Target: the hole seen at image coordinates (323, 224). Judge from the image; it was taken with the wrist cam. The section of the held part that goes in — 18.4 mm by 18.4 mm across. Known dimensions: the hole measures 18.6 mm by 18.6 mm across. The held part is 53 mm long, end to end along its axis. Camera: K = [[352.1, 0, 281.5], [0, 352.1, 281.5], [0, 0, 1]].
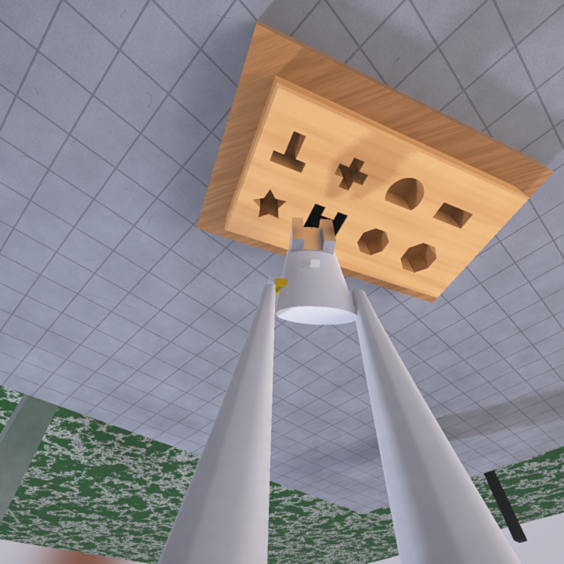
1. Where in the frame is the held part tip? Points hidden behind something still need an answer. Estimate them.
(309, 234)

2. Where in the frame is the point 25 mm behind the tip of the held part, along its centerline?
(312, 267)

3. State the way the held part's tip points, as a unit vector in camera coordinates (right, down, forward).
[0.01, -0.66, 0.76]

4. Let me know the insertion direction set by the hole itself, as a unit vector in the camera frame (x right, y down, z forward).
[-0.04, -0.64, 0.77]

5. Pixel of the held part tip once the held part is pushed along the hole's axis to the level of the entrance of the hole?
(305, 211)

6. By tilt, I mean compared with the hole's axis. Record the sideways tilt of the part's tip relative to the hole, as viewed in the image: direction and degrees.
Right, 2.6°

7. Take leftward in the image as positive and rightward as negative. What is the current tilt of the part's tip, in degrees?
-2.6°

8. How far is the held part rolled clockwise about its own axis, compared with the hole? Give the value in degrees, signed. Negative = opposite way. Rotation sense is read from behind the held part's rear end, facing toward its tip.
-18.4

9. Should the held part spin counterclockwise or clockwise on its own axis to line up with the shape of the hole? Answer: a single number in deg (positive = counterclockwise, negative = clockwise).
-18.4

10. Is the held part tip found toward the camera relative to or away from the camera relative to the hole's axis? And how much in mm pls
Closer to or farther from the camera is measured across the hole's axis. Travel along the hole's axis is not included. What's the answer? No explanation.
Toward, 10.4 mm

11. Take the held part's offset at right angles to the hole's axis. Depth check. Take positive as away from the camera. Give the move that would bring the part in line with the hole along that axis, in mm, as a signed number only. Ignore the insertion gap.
+10.4

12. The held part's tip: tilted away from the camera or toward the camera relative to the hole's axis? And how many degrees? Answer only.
Toward, 0.3°

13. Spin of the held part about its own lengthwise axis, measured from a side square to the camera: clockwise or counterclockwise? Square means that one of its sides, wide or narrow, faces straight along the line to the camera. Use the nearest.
Clockwise
